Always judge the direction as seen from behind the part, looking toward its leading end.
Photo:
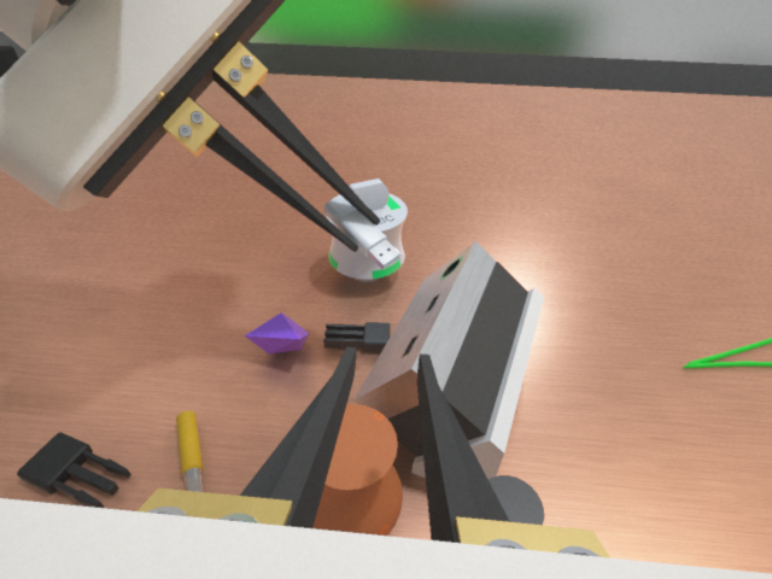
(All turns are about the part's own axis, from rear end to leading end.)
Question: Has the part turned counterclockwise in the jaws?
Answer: Yes

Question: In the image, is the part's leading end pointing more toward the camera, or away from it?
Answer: Toward
